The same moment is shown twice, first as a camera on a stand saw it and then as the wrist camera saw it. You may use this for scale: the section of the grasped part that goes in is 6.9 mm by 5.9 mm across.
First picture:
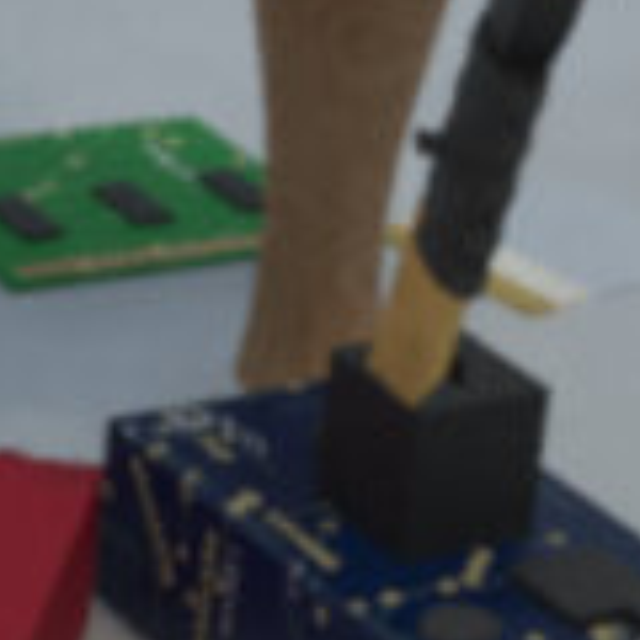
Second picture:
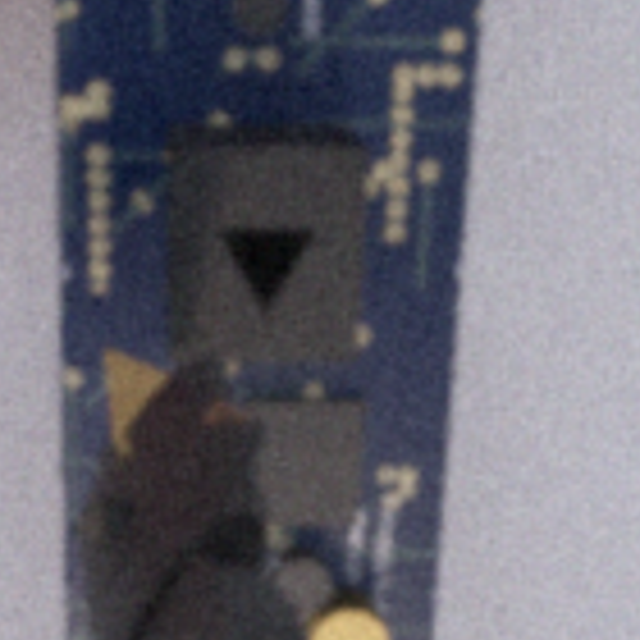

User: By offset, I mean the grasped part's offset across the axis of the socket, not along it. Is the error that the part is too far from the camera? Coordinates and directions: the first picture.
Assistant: No
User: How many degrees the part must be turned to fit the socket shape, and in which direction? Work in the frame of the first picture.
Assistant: 25° counterclockwise
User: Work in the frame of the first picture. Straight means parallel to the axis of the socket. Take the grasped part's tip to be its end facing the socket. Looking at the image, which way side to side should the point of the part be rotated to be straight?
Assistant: Right
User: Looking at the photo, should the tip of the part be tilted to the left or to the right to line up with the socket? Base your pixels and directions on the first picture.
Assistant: To the right.
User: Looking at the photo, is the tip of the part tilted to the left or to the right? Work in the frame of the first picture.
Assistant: To the left.
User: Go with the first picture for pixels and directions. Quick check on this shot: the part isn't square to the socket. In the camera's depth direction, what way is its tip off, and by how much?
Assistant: Away from the camera, 5°
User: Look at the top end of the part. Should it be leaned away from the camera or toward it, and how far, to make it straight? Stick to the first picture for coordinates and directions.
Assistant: Away from the camera, 5 degrees
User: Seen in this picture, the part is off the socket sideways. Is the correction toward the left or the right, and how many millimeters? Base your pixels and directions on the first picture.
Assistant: Toward the right, 3 mm
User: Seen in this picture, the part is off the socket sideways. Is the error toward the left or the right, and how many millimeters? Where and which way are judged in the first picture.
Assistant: Toward the left, 3 mm
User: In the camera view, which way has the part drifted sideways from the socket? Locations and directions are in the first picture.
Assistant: To the left
